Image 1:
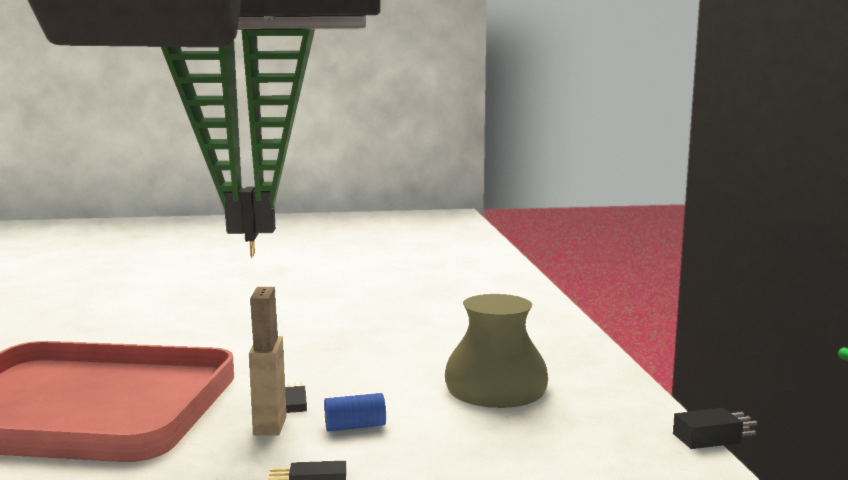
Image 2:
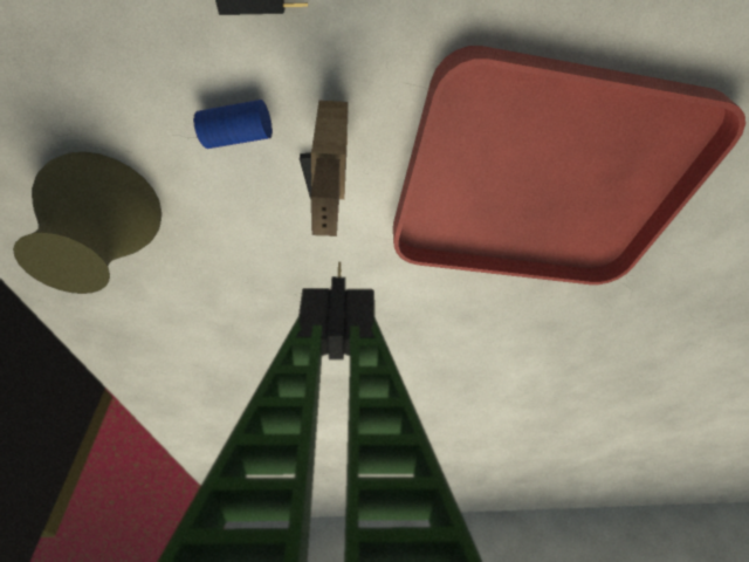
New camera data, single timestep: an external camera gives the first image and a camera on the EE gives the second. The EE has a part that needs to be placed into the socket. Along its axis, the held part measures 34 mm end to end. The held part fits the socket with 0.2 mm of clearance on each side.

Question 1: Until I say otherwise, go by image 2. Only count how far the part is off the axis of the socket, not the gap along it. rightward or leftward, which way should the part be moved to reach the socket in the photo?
leftward
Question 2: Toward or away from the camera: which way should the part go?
Toward the camera
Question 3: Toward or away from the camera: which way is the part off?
Away from the camera
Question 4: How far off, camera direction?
11 mm too far from the camera.
